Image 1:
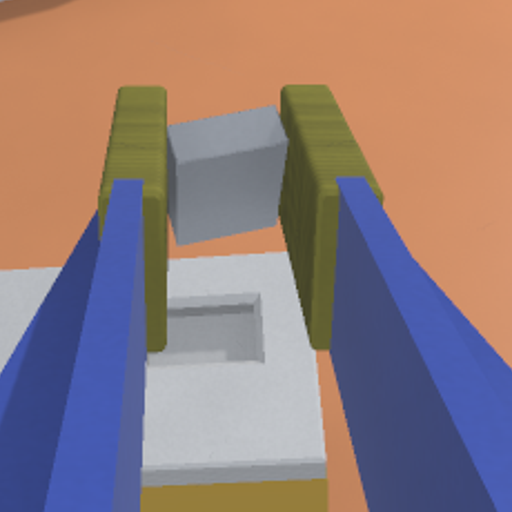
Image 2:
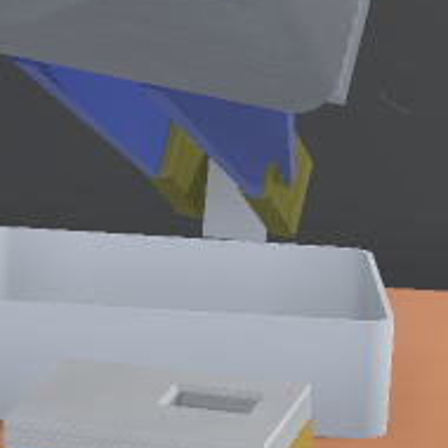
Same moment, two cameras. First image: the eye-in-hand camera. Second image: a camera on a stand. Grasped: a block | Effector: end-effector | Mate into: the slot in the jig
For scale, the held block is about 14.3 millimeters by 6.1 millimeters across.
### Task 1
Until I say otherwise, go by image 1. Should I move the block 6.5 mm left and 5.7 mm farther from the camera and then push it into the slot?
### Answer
No. Tilt the block's rear end 6 deg left and 3 deg farther from the camera, pivoting on its leading end. Twist it 13 deg clockwise, as seen from its rear end. Then make that move, and slide it straight in.
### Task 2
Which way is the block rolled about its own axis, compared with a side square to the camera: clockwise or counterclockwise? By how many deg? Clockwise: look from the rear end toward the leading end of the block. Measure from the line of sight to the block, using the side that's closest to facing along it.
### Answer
Counterclockwise, 18 deg
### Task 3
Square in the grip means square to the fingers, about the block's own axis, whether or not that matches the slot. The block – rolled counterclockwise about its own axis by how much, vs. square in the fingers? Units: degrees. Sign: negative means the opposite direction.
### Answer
13
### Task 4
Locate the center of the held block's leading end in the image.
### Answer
[221, 218]
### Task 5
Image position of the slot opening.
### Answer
[200, 330]
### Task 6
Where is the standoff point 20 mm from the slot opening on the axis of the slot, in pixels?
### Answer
[188, 274]
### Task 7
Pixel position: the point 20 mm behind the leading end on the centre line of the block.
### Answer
[226, 134]
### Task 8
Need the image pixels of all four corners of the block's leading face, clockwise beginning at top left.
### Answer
[167, 211], [264, 191], [276, 226], [177, 247]
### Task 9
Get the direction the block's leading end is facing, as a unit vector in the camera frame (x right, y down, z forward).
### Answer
[0.01, 0.55, 0.83]
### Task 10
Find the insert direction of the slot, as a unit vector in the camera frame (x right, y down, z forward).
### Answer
[0.12, 0.58, 0.80]
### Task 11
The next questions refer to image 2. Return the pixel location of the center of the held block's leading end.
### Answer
[234, 235]
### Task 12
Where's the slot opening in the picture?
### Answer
[211, 398]
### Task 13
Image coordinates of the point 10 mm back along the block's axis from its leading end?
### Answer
[238, 194]
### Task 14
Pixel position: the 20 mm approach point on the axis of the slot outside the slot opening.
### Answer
[211, 318]
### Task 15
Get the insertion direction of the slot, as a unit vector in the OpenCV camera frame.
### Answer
[-0.04, 0.91, 0.41]
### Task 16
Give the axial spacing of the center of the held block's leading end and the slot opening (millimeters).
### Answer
42.6 mm
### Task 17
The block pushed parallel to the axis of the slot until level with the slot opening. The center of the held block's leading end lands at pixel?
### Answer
[234, 408]
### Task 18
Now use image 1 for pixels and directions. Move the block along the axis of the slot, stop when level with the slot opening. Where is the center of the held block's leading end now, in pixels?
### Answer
[240, 352]
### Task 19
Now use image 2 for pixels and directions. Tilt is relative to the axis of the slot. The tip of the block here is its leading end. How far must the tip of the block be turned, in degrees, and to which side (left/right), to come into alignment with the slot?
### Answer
5 degrees, right
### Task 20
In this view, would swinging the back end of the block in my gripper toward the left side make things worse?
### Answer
No
